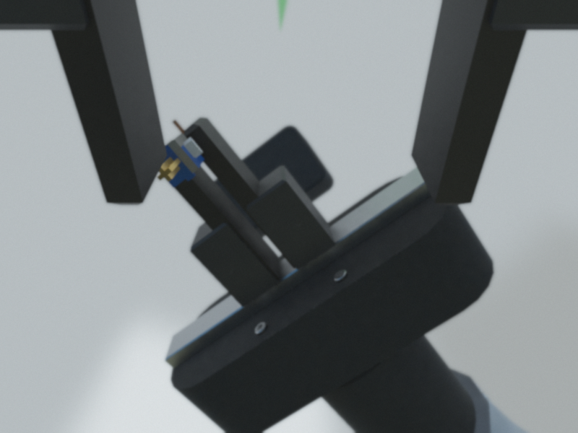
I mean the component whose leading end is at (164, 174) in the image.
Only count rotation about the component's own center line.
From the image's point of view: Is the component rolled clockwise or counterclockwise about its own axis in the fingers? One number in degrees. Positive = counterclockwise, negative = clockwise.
0
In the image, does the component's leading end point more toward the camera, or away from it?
toward
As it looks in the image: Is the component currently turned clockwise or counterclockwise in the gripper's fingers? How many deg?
0°
